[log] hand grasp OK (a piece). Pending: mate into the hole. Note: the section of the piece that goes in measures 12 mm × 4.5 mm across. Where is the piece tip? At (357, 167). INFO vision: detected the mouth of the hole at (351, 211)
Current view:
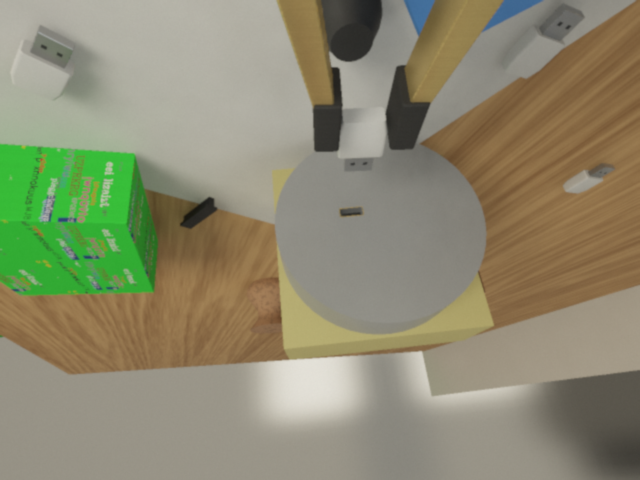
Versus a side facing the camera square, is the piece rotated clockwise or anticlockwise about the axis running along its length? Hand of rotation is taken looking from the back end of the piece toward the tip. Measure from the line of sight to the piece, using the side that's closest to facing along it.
anticlockwise

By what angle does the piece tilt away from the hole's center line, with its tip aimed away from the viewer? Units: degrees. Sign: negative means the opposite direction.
0.9

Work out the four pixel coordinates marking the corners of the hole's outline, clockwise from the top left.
(339, 209), (362, 206), (363, 214), (340, 216)

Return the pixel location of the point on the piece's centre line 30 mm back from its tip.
(363, 119)

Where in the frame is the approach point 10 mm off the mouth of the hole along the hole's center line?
(352, 202)

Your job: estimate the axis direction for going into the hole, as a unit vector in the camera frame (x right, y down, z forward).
[0.00, 0.42, 0.91]

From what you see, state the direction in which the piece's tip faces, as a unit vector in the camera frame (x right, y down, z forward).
[0.02, 0.41, 0.91]

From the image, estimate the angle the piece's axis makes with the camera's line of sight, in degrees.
35.2°

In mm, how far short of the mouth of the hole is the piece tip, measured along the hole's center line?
39.4 mm

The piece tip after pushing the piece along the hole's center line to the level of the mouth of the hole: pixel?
(350, 210)
